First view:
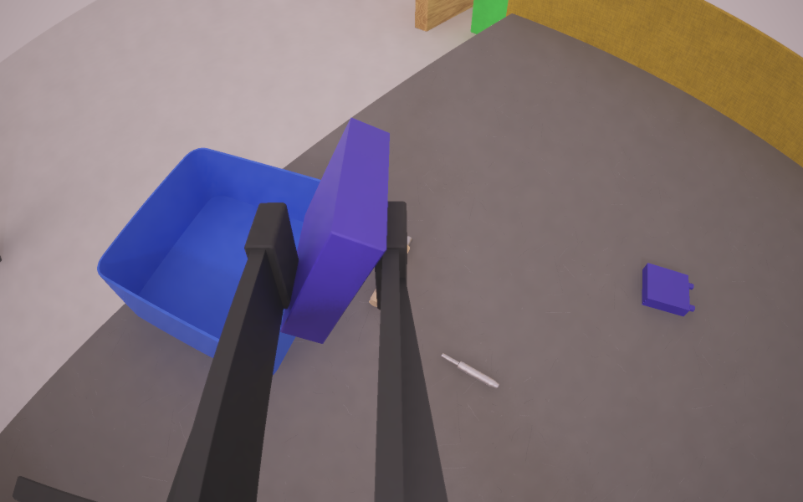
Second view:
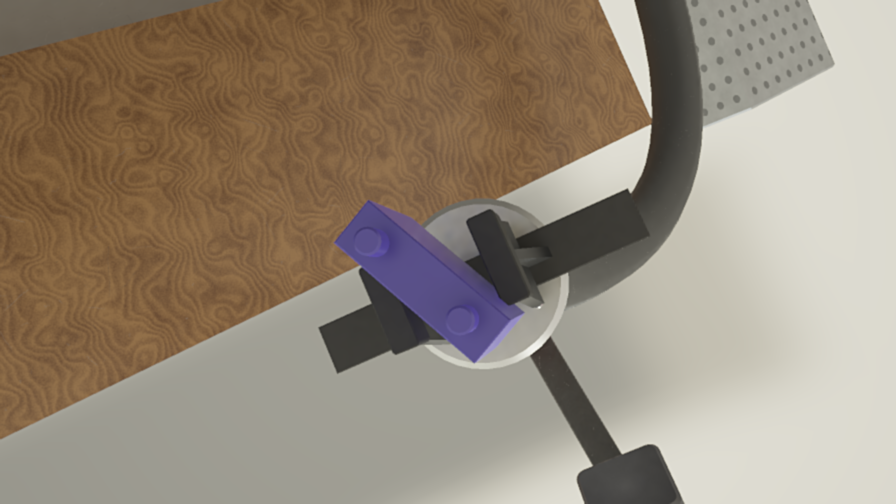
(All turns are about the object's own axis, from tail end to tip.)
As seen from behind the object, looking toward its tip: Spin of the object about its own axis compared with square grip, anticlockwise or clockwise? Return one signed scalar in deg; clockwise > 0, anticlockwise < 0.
+26
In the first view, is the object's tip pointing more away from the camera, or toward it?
away
